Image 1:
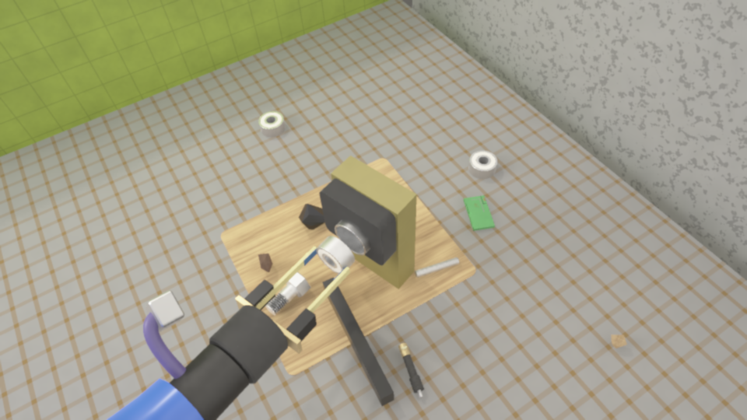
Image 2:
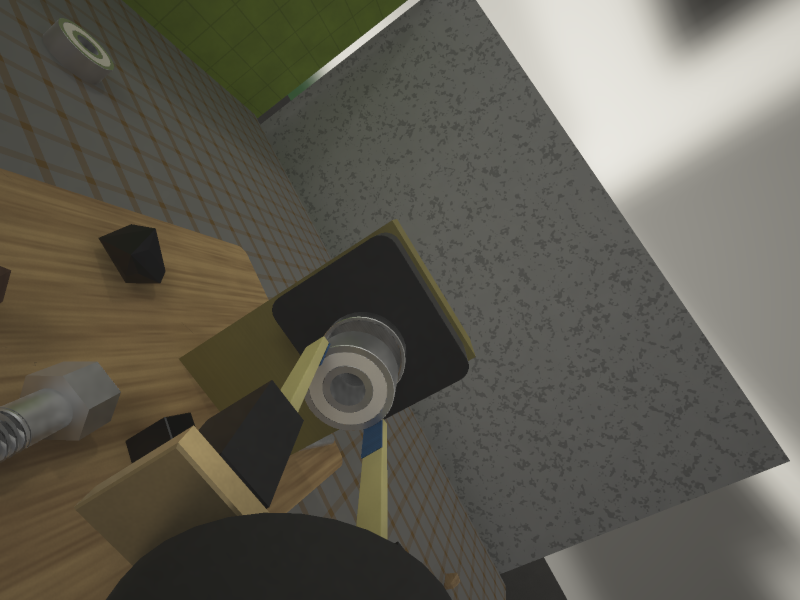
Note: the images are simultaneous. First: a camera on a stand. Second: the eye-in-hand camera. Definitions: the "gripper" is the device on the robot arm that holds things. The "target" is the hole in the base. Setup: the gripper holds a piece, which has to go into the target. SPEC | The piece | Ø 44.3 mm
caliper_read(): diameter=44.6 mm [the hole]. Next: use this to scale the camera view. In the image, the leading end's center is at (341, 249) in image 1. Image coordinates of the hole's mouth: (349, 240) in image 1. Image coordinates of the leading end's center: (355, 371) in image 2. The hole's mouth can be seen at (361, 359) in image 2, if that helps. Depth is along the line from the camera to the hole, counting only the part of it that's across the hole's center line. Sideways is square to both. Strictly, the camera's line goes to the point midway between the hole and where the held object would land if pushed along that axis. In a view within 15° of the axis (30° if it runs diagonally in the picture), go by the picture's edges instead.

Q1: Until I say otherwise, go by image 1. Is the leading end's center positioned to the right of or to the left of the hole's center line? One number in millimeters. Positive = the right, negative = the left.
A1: 0.0
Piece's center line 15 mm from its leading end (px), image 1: (332, 257)
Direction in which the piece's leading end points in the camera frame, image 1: [0.63, -0.64, 0.44]
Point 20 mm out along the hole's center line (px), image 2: (354, 374)
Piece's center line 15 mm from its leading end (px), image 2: (350, 384)
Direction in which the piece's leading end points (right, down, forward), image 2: [0.09, -0.25, 0.96]
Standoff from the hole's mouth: 16.4 mm
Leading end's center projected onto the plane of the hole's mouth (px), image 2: (361, 359)
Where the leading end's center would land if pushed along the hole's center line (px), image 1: (349, 240)
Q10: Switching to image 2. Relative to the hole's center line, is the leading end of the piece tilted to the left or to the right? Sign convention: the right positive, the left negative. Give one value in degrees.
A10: 0
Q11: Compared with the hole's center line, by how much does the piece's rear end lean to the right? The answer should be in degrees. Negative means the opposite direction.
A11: 0
